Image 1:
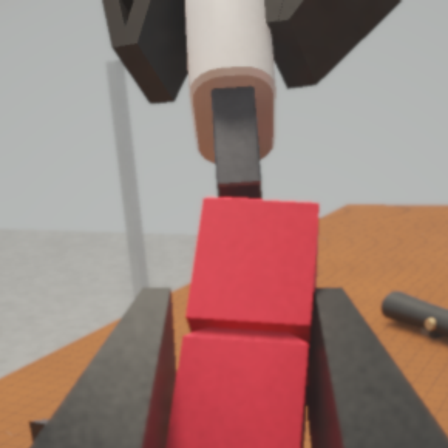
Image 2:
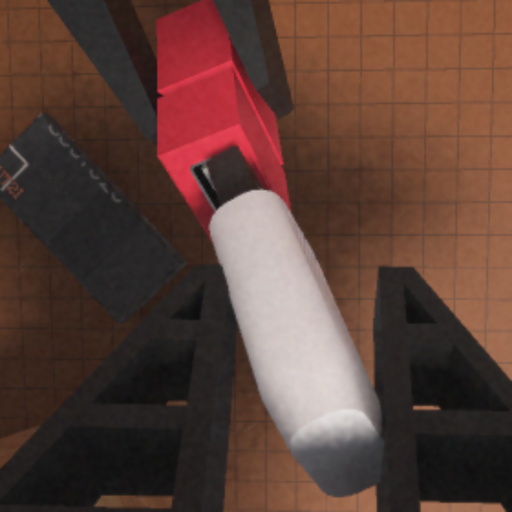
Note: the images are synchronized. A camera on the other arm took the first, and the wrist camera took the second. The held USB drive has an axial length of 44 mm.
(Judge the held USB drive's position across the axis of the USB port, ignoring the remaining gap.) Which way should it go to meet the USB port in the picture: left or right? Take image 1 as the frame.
Right
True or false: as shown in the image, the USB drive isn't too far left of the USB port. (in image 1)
False
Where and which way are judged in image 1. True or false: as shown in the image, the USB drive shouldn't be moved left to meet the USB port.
True
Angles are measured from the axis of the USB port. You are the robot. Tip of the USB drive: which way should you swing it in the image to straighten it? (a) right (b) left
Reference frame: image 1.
b
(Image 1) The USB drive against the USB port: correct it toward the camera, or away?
away
